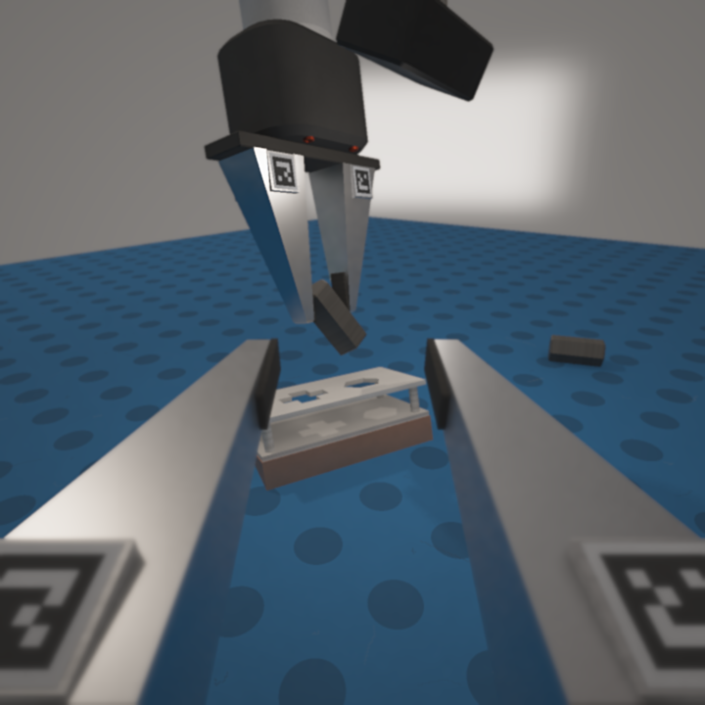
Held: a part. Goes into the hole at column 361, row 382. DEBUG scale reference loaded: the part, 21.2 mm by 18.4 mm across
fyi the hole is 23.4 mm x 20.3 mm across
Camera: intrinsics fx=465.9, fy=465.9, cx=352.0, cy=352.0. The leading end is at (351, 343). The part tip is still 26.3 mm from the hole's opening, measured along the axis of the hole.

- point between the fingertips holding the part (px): (326, 317)
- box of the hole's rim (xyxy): [343, 378, 378, 387]
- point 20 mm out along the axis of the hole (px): (357, 349)
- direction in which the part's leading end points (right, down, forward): [0.56, 0.71, 0.43]
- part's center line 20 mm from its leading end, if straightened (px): (347, 307)
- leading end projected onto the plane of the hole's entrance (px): (357, 388)
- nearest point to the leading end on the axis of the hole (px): (356, 339)
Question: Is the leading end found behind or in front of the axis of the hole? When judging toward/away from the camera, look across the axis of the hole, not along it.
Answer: in front
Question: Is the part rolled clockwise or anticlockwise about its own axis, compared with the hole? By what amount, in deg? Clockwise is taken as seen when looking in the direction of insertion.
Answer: 18° anticlockwise
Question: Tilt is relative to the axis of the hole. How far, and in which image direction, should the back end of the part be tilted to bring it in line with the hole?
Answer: 28° to the right
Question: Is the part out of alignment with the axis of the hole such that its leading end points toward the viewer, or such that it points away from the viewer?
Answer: away
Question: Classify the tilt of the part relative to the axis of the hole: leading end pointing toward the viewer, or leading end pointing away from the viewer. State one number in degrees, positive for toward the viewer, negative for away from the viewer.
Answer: -20
